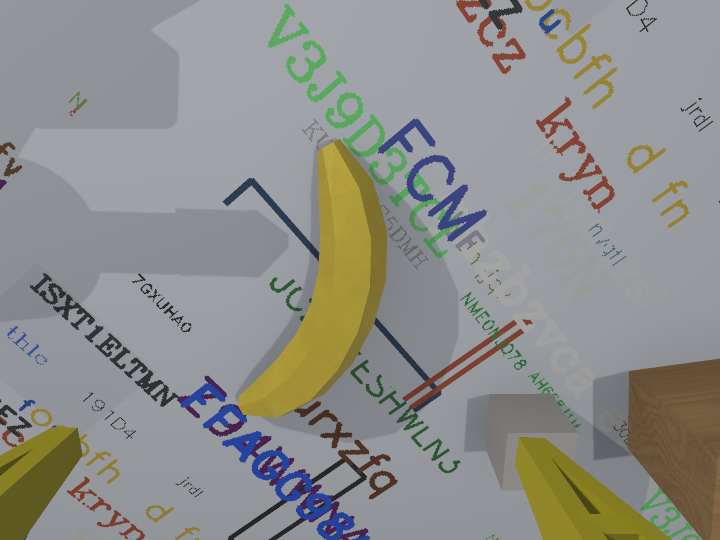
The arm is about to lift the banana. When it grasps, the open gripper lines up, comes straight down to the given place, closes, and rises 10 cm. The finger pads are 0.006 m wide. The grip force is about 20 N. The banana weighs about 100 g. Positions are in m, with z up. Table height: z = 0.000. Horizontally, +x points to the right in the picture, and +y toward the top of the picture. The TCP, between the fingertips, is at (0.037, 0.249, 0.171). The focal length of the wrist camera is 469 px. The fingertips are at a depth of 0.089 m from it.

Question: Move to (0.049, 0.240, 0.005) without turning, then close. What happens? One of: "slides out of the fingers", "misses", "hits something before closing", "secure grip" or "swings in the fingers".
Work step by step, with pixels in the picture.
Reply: Open fingertips: (284, 251) and (439, 255)
Their height above the table: 0.005 m
Way in: clear.
The fingers overlap it by 0.025 m from their tips.
Width at the pads: 0.035 m
Once gripped, the pads press on it head-on.
Weight: about 100 g
Center of mass: (328, 308), 0.030 m horizontally from the middle of where it's gripped
The pads can hold that.
Answer: secure grip

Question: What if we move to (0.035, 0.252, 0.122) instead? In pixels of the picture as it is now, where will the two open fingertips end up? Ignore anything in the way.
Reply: (170, 322) and (458, 329)

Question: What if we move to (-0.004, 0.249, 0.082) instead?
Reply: (107, 284) and (331, 290)

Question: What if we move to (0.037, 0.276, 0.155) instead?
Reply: (104, 281) and (508, 291)
